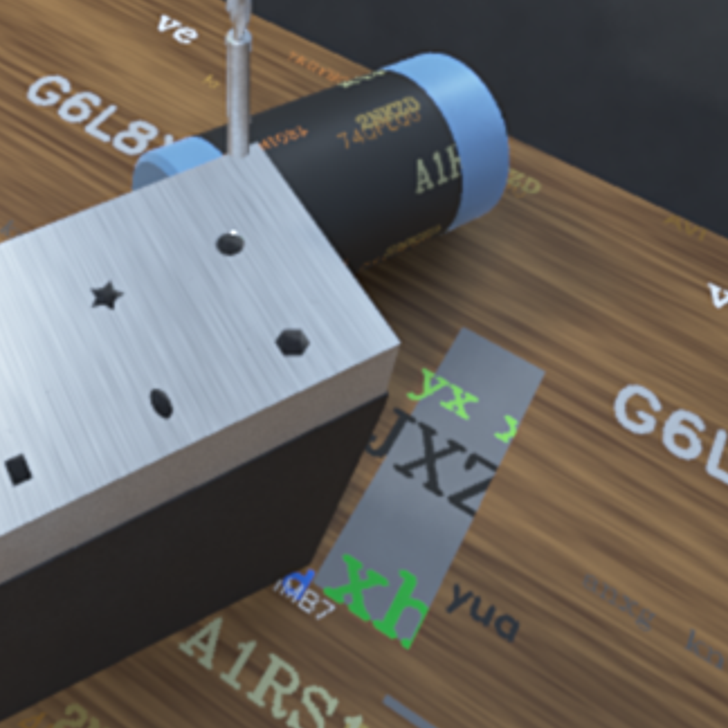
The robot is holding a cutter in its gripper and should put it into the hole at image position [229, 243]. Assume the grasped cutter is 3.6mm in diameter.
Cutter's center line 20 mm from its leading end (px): [238, 60]
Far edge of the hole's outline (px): [229, 232]
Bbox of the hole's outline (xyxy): [216, 232, 243, 255]
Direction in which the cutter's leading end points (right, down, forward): [0.00, 0.55, 0.84]
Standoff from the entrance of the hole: 12.1 mm
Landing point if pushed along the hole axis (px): [239, 197]
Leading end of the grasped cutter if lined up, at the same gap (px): [228, 199]
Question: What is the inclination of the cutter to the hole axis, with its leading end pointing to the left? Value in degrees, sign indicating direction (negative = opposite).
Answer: 1
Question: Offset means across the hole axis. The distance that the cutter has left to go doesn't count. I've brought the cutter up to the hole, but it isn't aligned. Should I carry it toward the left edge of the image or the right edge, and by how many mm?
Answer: The left edge, 1.9 mm
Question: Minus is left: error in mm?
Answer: 1.9 mm
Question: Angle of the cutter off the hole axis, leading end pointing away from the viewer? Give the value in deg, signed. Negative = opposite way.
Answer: 0
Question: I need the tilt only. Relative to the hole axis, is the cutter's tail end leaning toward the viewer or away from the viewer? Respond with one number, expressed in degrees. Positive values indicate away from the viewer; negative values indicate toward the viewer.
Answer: 0
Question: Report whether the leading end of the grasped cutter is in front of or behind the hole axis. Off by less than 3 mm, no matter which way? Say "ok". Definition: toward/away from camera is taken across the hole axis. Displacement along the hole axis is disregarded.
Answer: Behind
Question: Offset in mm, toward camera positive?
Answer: -10.0 mm
